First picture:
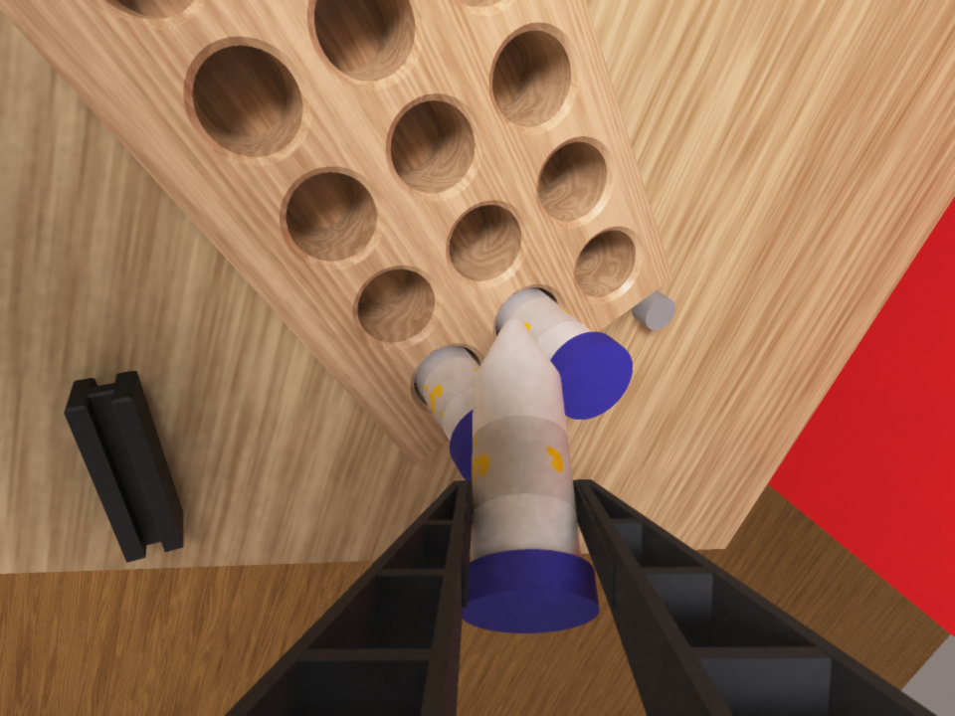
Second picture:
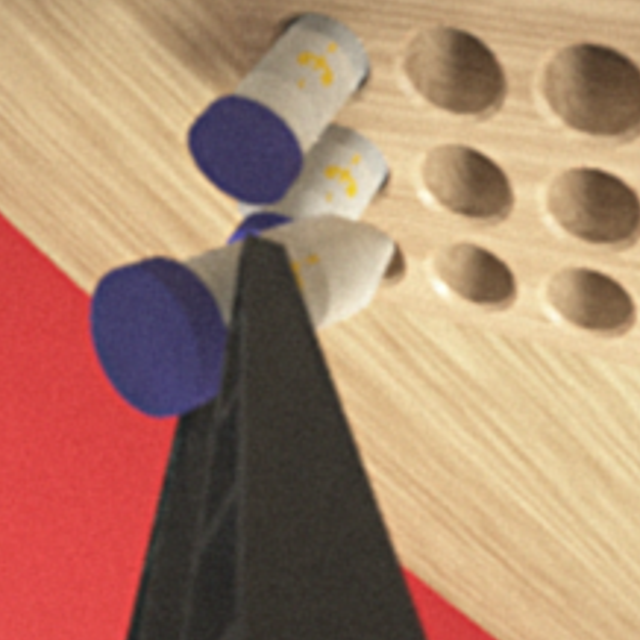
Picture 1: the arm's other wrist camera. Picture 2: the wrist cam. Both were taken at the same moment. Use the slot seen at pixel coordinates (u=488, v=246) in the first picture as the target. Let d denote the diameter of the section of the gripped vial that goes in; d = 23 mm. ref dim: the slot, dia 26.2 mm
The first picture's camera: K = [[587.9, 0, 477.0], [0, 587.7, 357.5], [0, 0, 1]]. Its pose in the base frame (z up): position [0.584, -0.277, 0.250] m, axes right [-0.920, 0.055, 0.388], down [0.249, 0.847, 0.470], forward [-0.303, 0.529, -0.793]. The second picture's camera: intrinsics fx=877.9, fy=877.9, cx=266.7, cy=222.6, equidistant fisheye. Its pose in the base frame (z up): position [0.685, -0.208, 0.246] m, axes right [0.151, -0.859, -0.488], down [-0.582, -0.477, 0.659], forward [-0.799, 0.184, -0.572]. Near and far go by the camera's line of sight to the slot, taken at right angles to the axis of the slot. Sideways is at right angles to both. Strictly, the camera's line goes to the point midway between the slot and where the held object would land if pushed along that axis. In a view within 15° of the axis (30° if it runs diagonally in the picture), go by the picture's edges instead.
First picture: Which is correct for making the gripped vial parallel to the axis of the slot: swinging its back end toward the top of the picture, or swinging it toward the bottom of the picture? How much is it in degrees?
up, 29°
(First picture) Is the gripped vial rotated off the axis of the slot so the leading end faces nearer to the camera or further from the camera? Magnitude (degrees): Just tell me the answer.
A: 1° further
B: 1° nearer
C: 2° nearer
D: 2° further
D
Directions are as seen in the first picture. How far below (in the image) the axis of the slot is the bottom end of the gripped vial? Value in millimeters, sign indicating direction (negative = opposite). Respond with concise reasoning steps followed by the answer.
Leading end at [513, 326], slot at [488, 246]
Gap along the axis ≈ 36.9 mm
Pushed straight in, it lands at [465, 278]
Its miss has a component of 39.9 px toward the bottom of the picture
Scale that way ≈ 3.04 px/mm
Offset = 39.9 / 3.04 = 13.1 mm
Final answer: 13.1
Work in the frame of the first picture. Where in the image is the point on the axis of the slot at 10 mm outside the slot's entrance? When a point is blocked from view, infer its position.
[501, 256]
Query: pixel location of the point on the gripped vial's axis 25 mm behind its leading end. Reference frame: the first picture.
[517, 397]
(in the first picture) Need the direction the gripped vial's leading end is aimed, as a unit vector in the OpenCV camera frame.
[0.00, -0.76, 0.64]
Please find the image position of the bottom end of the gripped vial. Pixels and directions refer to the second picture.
[383, 243]
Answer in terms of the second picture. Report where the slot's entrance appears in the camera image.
[462, 187]
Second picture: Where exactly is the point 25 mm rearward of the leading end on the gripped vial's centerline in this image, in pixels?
[322, 269]
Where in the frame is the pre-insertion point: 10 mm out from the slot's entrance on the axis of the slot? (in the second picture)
[448, 211]
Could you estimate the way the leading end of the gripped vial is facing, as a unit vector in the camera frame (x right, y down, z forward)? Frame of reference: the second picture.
[0.63, -0.20, 0.75]
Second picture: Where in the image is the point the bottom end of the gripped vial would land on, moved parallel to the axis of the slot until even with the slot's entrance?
[440, 148]
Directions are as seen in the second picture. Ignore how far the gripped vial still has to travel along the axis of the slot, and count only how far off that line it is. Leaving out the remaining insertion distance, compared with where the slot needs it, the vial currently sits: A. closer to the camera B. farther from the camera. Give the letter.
A
